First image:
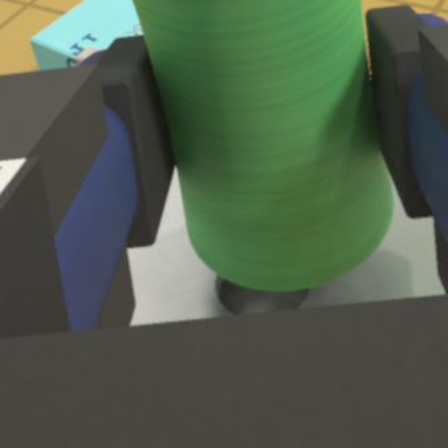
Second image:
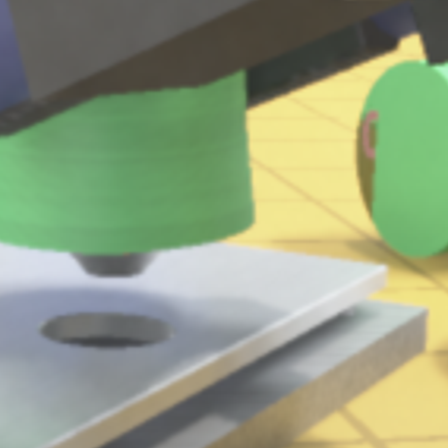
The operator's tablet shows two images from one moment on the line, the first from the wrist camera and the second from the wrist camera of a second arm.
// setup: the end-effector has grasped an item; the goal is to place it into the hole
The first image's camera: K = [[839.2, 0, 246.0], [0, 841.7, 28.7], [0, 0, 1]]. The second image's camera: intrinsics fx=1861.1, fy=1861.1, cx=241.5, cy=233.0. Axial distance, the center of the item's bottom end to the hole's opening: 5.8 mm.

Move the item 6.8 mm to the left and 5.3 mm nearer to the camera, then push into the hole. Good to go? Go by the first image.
No. Swing the item's top 3 degrees to the right, pivoting on its leading end. Then make that move, and push it straight in.
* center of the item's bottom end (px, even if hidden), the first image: (293, 231)
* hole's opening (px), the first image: (263, 280)
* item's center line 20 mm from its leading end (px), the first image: (278, 150)
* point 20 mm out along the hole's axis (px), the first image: (250, 204)
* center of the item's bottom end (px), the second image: (115, 270)
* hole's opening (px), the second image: (106, 329)
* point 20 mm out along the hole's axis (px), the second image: (110, 176)
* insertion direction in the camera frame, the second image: [-0.04, 0.98, 0.21]
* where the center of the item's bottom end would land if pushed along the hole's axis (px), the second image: (114, 313)
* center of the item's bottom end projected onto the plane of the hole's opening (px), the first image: (296, 252)
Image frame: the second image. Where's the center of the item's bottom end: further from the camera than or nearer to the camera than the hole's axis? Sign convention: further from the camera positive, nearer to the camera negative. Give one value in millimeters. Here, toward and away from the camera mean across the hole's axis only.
8.6
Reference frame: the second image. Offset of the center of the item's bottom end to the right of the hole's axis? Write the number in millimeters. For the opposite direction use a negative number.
1.0
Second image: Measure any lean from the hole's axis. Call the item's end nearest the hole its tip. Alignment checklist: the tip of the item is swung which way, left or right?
right
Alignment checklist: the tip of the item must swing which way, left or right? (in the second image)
left
